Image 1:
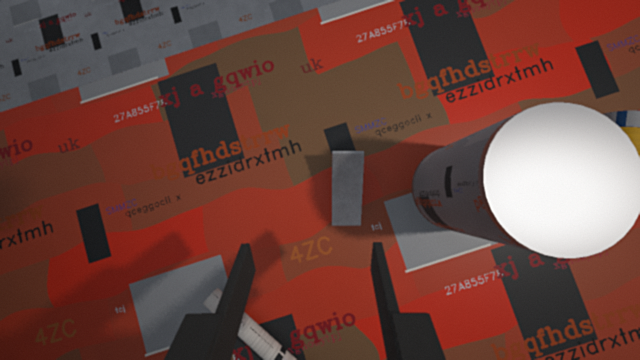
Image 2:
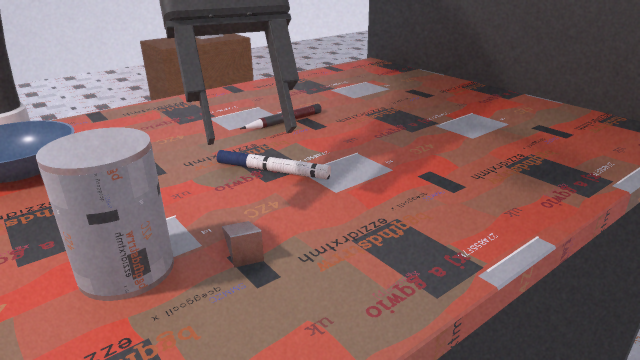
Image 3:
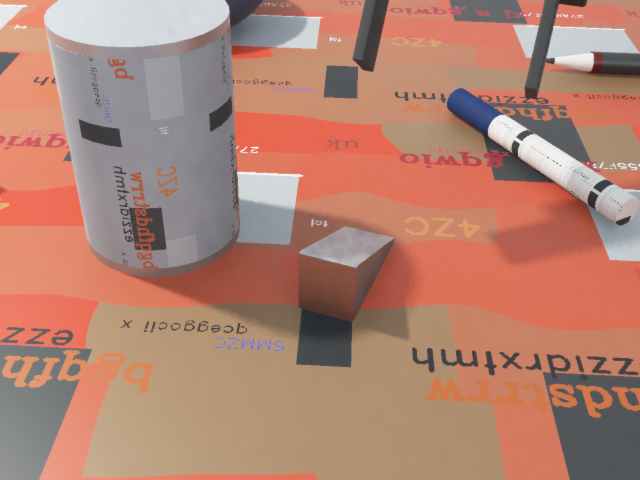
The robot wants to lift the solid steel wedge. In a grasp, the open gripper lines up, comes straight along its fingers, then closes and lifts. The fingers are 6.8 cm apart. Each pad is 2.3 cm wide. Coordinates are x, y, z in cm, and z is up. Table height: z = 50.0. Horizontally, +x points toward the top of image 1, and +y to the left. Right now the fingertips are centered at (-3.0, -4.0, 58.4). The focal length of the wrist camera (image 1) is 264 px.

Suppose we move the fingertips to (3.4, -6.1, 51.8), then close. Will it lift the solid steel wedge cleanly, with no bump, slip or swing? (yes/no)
yes
